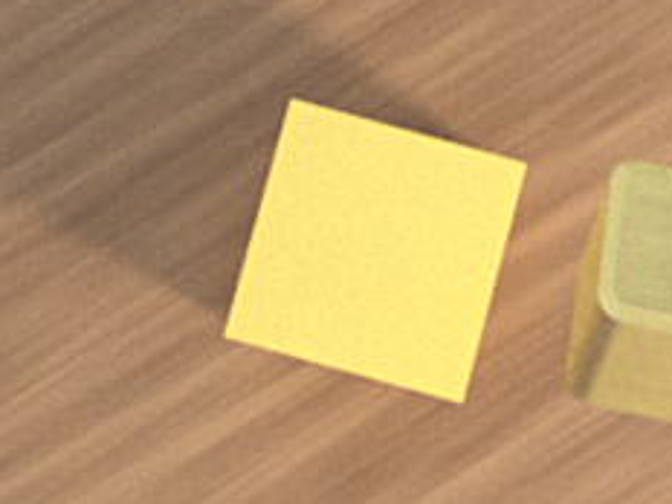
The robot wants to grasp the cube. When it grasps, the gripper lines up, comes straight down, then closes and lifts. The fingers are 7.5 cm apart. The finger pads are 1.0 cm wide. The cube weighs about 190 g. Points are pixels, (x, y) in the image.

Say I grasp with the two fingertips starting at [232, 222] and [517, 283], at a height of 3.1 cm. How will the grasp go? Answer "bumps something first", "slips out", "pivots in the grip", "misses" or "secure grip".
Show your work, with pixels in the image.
Way in: clear.
The fingers overlap it by 2.8 cm from their tips.
Width at the pads: 5.9 cm
Once gripped, the pads press on it head-on.
Weight: about 190 g
Center of mass: [377, 250], 0.1 cm horizontally from the middle of where it's gripped
The pads can hold that.
Answer: secure grip
